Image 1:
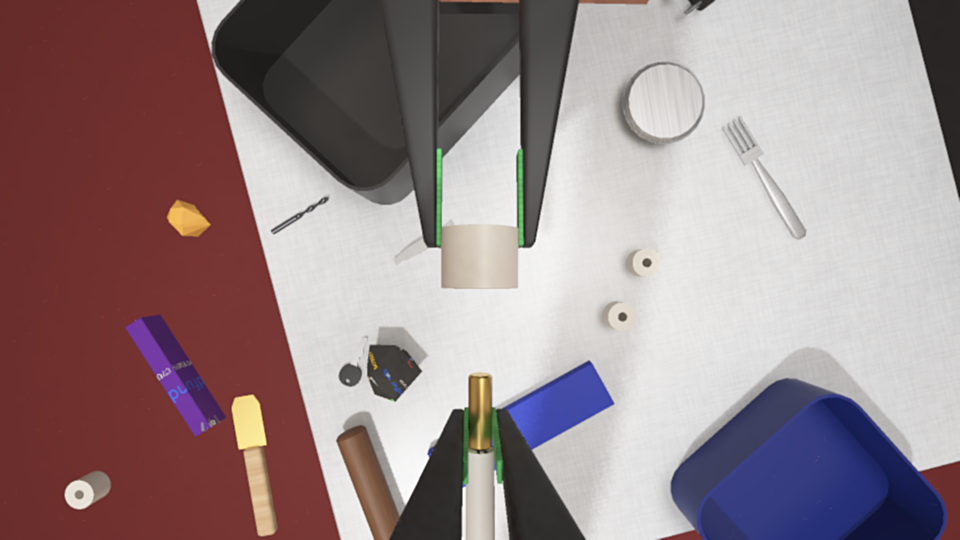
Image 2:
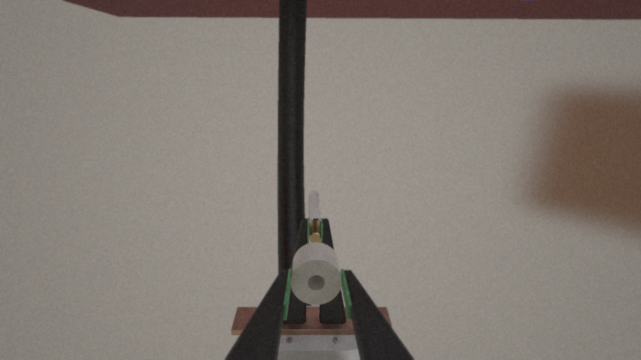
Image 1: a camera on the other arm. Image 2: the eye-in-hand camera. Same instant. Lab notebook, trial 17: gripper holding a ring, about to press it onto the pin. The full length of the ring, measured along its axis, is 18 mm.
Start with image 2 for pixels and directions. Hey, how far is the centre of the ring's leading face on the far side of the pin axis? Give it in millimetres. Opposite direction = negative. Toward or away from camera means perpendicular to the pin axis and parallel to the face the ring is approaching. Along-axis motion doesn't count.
+1.3
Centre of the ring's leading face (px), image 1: (479,288)
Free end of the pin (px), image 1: (480,374)
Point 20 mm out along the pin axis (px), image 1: (480,309)
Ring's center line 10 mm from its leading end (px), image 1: (479,255)
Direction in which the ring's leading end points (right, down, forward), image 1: [0.00, 1.00, -0.02]
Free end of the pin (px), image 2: (315,238)
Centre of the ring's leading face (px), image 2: (315,262)
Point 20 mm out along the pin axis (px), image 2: (315,254)
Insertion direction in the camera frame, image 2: [-0.03, -0.24, 0.97]
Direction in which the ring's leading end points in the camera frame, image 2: [-0.03, -0.25, 0.97]
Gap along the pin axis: 26.4 mm
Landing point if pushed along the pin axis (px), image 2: (314,240)
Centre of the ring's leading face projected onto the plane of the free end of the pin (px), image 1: (479,375)
